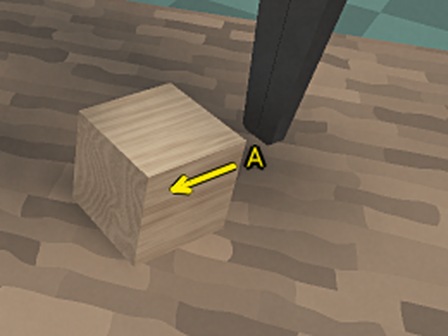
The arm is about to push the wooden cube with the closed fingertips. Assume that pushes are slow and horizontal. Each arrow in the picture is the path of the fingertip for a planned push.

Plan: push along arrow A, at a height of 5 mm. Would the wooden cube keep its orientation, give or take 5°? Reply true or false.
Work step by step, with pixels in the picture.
The push goes from [233, 166] to [173, 189].
In the picture, it goes mostly left.
The center of mass is at [152, 171]. Projected to the push's height, it's at [148, 198].
The push's line passes through the center of mass.
Pushing left, through the center of mass, slides it with almost no turn.
Answer: true
